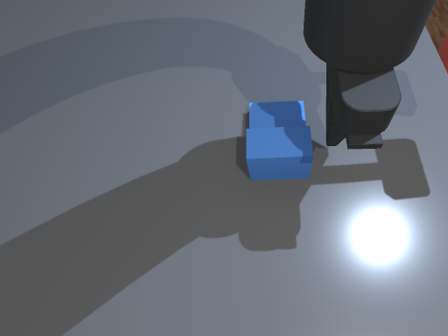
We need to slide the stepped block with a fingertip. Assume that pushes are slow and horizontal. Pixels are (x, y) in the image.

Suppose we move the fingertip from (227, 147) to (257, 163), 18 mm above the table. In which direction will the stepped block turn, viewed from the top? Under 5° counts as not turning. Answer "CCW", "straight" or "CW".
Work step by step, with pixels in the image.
In the image, it goes mostly right.
The center of mass is at (278, 142).
The push's line passes below the center of mass.
Pushing right, below the center of mass, turns it counterclockwise.
Answer: CCW
